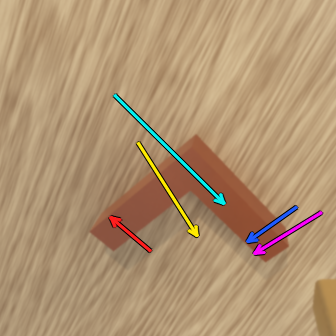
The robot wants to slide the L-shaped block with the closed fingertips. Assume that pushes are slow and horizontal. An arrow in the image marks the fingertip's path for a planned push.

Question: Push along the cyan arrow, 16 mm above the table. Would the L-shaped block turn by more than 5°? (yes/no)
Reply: yes
